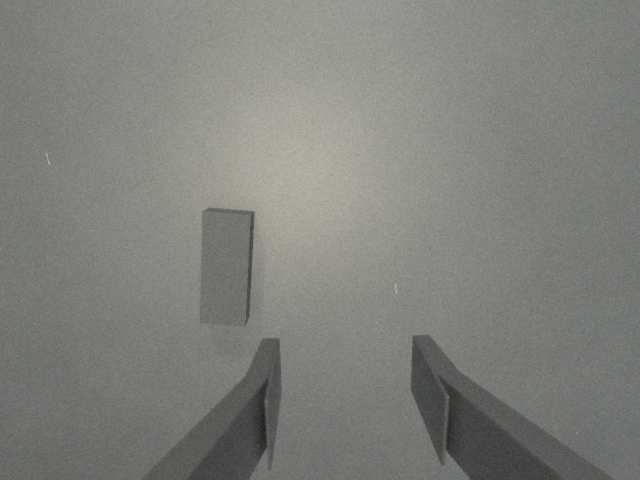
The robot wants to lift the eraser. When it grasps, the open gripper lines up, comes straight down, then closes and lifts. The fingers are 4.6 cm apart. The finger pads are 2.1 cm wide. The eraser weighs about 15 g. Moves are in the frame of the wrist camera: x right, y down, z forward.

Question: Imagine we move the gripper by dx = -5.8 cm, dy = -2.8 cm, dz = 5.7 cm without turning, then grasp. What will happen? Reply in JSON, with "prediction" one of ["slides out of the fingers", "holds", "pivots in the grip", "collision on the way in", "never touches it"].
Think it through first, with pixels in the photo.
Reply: Open fingertips: (175, 273) and (268, 271)
Their height above the table: 2.0 cm
Way in: clear.
Between the pads: nothing. They close 0.7 cm short of it.
Answer: {"prediction": "never touches it"}
